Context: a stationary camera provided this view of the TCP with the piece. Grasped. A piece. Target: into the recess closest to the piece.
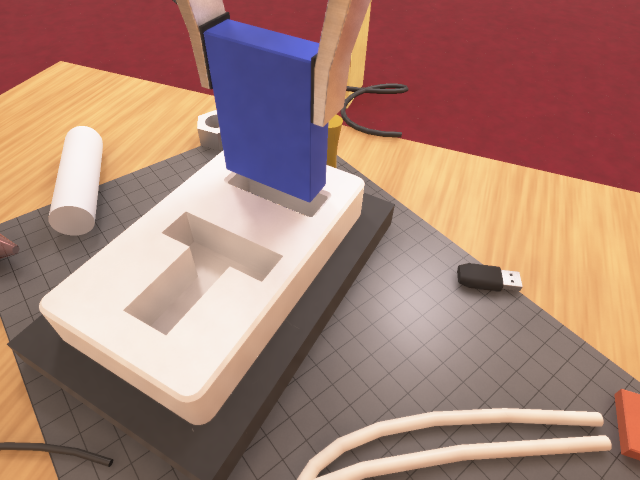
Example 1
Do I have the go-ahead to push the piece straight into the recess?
Yes. It's lined up and straight, so push it straight in.
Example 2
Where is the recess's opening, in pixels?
[276, 187]
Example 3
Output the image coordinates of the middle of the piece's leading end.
[275, 177]
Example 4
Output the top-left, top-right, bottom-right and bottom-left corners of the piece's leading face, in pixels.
[227, 169], [244, 155], [324, 185], [309, 202]
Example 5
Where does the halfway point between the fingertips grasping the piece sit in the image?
[271, 96]
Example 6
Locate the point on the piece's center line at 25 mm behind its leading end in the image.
[273, 141]
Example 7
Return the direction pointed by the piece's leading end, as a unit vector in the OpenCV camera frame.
[-0.02, 0.68, 0.73]
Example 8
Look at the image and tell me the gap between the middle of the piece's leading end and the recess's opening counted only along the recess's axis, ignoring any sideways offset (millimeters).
7.6 mm
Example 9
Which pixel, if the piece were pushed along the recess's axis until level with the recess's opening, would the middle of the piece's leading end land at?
[276, 187]
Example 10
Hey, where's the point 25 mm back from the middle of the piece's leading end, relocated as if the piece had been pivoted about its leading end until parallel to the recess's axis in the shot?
[273, 141]
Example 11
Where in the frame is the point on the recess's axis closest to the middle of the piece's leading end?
[276, 177]
